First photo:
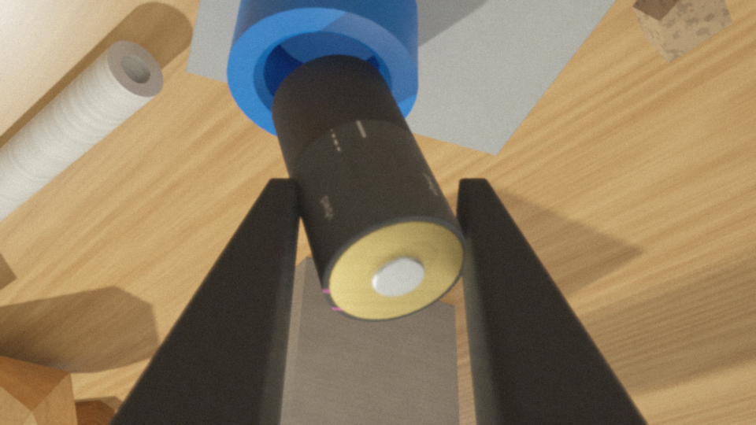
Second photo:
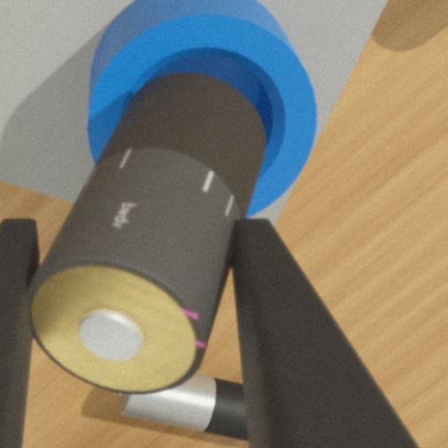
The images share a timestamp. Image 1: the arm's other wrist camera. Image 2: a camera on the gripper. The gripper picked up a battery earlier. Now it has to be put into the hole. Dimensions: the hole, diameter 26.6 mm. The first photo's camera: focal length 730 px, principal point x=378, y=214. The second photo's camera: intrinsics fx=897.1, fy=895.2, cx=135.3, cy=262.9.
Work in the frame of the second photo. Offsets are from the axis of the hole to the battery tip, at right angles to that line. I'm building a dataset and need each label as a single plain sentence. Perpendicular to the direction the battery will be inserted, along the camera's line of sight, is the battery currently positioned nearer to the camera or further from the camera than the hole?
It is positioned nearer to the camera.
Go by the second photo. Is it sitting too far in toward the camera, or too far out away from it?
Too far in toward the camera
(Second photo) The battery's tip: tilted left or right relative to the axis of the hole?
right
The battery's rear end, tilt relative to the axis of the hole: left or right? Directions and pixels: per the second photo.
left
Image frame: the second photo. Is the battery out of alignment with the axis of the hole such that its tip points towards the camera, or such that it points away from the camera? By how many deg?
6.1° towards
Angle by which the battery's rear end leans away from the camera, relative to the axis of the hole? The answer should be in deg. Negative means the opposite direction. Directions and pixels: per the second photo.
6.1
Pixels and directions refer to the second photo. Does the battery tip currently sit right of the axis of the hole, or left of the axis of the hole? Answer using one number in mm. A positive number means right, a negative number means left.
-1.8
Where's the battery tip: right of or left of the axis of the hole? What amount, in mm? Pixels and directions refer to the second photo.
1.8 mm left
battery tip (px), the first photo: x=330, y=106
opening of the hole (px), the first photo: x=322, y=85
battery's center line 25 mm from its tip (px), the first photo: x=360, y=179
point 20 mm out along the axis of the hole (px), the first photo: x=316, y=154
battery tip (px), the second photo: x=193, y=136
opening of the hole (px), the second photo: x=202, y=128
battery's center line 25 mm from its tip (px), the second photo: x=157, y=222
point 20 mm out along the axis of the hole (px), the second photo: x=213, y=176
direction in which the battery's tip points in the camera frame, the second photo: [0.27, -0.64, 0.72]
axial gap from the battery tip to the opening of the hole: 5.5 mm
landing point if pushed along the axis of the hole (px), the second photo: x=191, y=125
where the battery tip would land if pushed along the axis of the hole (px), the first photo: x=332, y=88
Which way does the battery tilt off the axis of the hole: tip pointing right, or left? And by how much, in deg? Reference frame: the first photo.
15.7° left
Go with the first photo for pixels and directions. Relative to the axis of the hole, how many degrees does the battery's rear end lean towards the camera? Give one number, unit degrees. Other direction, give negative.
12.5
